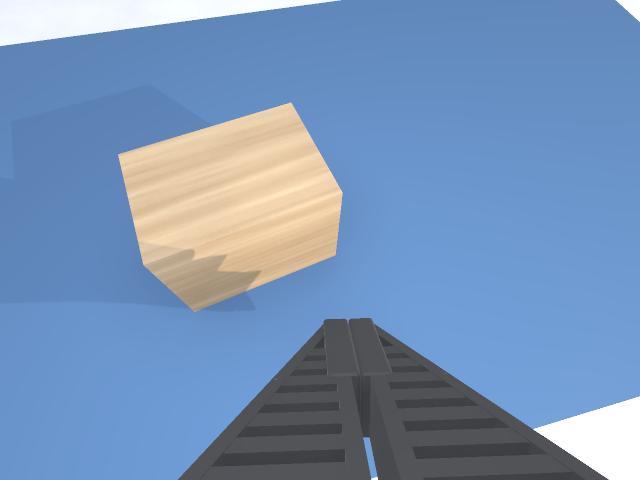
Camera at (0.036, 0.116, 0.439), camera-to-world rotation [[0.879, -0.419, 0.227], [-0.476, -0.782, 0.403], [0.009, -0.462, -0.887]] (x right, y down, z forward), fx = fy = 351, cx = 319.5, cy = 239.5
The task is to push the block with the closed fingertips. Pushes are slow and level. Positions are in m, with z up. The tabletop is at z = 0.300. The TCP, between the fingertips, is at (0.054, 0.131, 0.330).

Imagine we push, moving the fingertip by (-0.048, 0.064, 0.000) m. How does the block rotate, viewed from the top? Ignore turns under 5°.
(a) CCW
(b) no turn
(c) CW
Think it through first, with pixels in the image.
The push goes from (347, 344) to (133, 242).
In the image, it goes mostly left.
The center of mass is at (240, 211). Projected to the push's height, it's at (237, 201).
The push's line passes below the center of mass.
Pushing left, below the center of mass, turns it clockwise.
Answer: c

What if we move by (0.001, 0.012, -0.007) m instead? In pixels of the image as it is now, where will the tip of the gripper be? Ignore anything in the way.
(329, 313)

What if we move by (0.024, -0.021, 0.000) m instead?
(454, 370)

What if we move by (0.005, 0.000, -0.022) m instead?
(354, 349)
